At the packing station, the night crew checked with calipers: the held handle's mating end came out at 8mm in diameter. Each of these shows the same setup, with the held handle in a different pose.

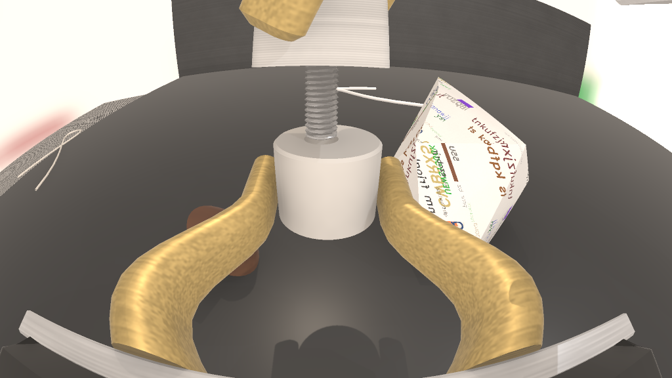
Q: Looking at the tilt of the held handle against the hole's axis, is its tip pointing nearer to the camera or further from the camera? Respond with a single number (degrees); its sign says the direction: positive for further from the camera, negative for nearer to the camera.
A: 0
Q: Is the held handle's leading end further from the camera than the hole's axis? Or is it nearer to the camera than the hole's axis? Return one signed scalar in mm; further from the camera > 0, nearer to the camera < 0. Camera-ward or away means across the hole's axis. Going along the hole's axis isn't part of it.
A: 0.0
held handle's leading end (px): (321, 135)

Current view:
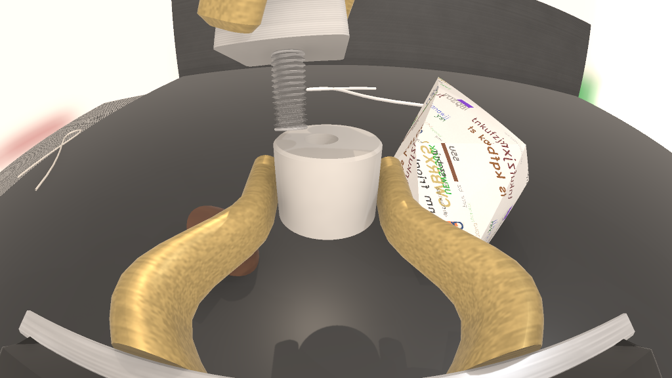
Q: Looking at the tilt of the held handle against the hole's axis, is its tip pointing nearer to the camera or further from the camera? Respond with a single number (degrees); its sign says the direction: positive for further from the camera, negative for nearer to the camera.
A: -14
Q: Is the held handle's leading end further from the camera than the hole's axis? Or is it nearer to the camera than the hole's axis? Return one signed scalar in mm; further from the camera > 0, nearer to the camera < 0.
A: -3.7
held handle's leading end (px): (291, 129)

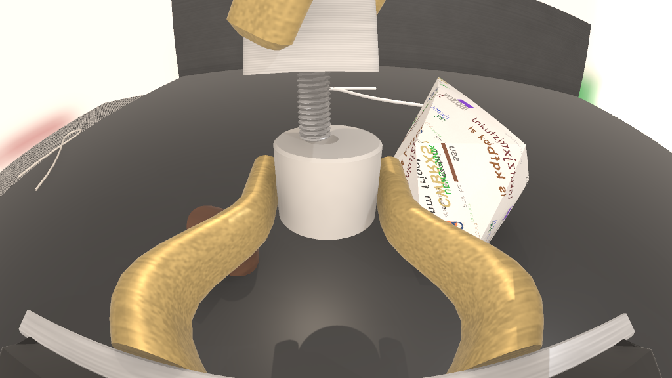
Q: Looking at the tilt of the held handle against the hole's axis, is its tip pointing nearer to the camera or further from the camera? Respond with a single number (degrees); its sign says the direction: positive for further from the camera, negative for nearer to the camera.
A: 2
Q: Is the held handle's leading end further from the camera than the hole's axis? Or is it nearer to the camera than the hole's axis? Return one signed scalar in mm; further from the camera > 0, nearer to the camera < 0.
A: 1.1
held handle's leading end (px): (314, 136)
